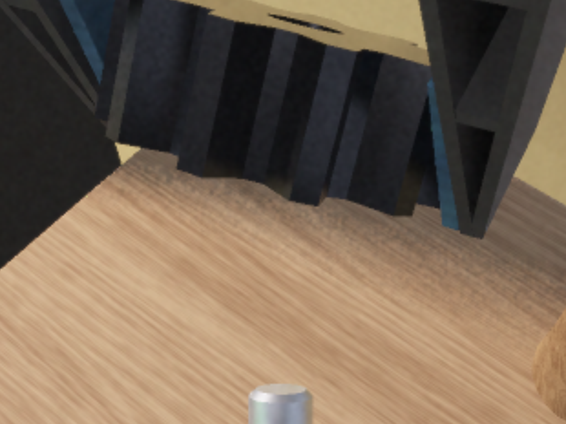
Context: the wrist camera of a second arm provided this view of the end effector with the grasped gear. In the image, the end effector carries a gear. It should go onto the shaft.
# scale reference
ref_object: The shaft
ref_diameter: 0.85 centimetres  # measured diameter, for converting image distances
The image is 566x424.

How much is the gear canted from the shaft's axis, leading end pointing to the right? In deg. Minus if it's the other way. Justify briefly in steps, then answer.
Leading end at [274, 157]
10 mm back along its center line: [293, 77]
If it were straight, that would be at [274, 74]
The difference has a component of 18.4 px to the right
At about 8.2 px/mm, that's 18.4 / 8.2 = 2.2 mm
Its rear end leans asin(2.2 / 10) = 13° that way, so its leading end points to the left
Answer: -13
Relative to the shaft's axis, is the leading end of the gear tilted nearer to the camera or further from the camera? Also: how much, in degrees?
further, 10°
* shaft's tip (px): [280, 388]
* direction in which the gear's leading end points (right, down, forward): [-0.23, 0.91, 0.35]
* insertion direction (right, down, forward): [-0.01, 0.98, 0.19]
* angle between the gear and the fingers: 47°
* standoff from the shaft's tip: 29.8 mm
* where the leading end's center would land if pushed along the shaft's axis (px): [273, 391]
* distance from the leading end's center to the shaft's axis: 2.1 mm
